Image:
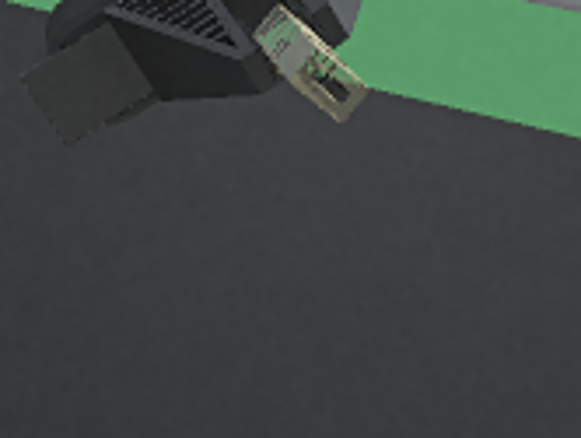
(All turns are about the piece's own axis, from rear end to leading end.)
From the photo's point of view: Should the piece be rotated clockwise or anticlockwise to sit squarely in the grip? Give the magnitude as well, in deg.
clockwise, 19°
